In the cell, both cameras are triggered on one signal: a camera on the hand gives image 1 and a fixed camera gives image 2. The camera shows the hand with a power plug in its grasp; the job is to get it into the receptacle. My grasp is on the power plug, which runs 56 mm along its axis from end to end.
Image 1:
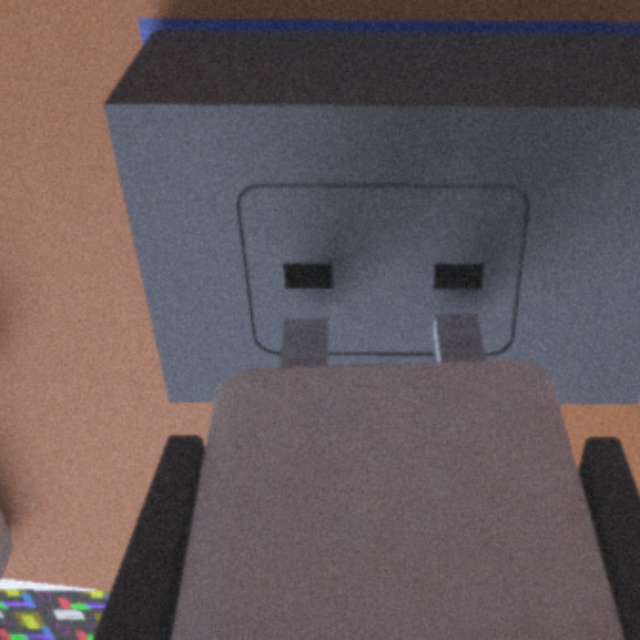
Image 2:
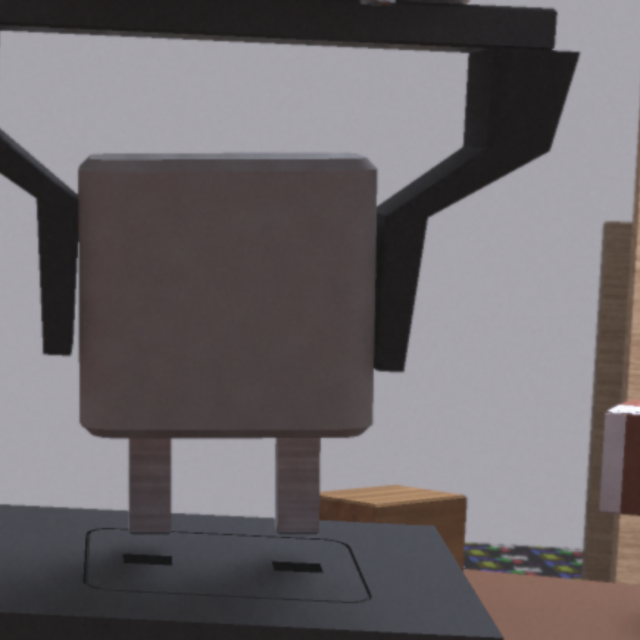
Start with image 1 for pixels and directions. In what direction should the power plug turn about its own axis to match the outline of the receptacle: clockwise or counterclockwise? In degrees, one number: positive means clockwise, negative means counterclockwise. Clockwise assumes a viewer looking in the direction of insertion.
0

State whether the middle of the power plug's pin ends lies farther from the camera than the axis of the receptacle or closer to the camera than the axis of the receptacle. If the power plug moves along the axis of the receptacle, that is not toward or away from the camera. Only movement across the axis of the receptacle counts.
farther

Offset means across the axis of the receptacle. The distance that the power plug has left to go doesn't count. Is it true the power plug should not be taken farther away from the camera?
Yes

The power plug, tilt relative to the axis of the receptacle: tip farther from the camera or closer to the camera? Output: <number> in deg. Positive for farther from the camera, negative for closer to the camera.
-1
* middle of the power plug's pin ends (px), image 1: (381, 323)
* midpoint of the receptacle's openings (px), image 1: (383, 276)
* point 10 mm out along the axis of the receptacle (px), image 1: (382, 323)
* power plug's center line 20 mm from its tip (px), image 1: (386, 435)
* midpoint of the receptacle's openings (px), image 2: (222, 563)
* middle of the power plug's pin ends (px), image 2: (223, 532)
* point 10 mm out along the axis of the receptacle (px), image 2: (226, 497)
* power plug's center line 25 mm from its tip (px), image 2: (224, 367)
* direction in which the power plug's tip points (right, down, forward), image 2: [0.01, 0.99, 0.15]
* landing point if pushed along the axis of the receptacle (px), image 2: (222, 550)
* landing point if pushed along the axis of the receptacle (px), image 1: (381, 310)
